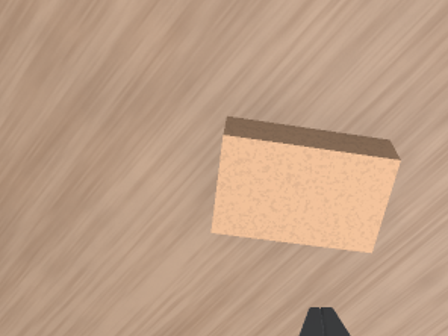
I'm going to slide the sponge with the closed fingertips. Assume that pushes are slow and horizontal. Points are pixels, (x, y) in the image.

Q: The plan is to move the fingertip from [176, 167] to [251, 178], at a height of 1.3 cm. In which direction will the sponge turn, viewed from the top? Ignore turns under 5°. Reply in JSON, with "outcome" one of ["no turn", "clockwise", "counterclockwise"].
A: {"outcome": "no turn"}
